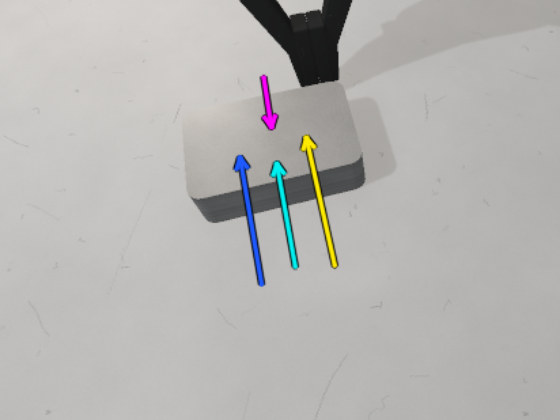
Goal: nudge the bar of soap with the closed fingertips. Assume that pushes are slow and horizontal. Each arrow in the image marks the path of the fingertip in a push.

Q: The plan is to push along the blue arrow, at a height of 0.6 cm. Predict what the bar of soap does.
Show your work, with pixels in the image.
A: The push goes from [261, 284] to [240, 157].
In the image, it goes mostly up.
The center of mass is at [275, 149]. Projected to the push's height, it's at [277, 155].
The push's line passes left of the center of mass.
Pushing up, left of the center of mass, turns it clockwise.
Answer: It slides, and turns clockwise by about 25° (seen from above).
